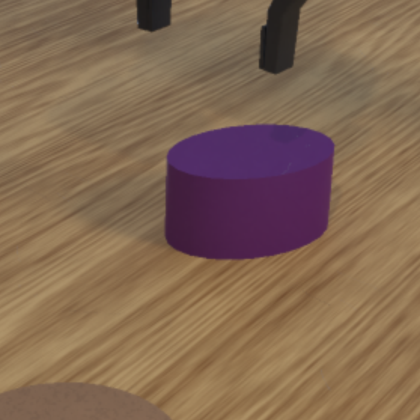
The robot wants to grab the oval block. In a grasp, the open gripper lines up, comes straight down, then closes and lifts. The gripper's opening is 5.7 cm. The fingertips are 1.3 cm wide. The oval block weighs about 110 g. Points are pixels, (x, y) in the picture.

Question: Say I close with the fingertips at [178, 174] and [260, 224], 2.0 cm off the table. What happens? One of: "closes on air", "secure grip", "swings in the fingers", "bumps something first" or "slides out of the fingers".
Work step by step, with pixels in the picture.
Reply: Way in: clear.
The fingers overlap it by 1.9 cm from their tips.
Width at the pads: 4.9 cm
Once gripped, the pads press on it about 10° from head-on.
Weight: about 110 g
Center of mass: [250, 190], 1.7 cm horizontally from the middle of where it's gripped
The pads can hold that.
Answer: secure grip
